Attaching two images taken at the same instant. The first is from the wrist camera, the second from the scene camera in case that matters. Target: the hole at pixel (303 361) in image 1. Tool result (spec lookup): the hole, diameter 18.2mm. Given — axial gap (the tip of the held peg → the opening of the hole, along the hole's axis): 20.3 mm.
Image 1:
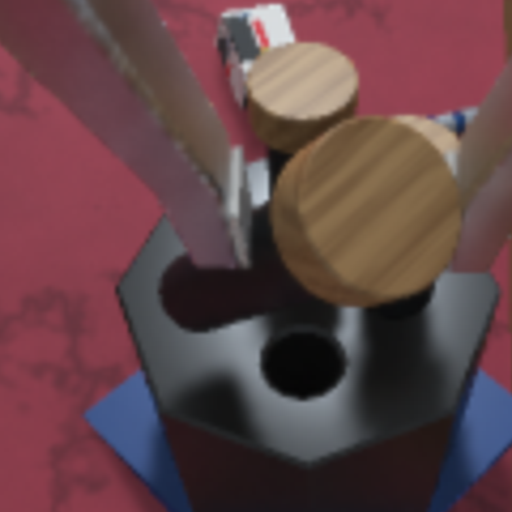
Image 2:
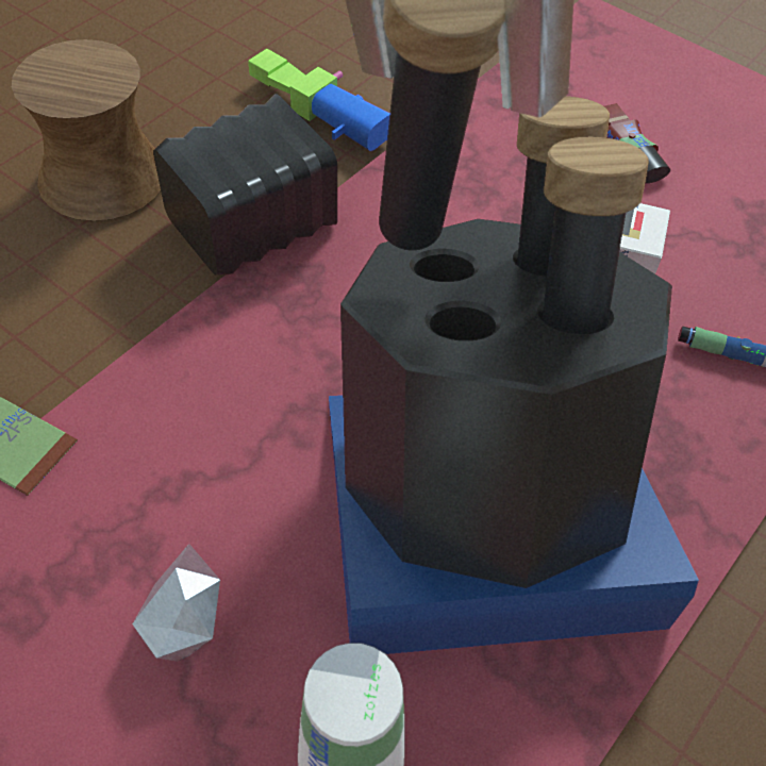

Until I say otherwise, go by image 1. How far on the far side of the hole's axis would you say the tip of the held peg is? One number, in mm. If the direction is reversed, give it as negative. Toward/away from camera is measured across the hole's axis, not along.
+9

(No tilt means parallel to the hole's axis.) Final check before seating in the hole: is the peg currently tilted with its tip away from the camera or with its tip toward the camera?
It is tilted with its tip 29° away from the camera.

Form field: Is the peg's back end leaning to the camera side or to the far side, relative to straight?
The back end leans 29° to the camera side.

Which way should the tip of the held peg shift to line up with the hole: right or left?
right

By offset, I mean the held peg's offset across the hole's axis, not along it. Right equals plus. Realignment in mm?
22 mm

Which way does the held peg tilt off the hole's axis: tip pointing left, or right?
left

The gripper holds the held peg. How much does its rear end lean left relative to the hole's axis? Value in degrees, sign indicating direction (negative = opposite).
-20

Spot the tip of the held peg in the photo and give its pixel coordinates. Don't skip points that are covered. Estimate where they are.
(199, 292)

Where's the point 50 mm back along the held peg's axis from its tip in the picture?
(279, 255)

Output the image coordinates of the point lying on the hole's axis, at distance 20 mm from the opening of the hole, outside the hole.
(301, 315)

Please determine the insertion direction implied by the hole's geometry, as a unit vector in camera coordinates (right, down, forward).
[-0.03, 0.50, 0.87]

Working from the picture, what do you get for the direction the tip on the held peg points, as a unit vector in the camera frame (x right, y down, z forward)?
[-0.42, 0.06, 0.90]

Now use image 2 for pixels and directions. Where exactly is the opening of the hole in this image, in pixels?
(463, 320)

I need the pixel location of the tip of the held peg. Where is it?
(410, 221)

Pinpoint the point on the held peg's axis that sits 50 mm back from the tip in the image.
(429, 110)

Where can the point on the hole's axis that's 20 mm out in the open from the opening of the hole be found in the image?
(466, 254)

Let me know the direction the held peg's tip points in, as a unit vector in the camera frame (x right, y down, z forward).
[-0.06, 0.34, 0.94]

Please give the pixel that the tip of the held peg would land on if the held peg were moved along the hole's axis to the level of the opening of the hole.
(409, 285)

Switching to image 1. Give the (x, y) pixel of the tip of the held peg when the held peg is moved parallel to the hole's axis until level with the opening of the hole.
(208, 340)
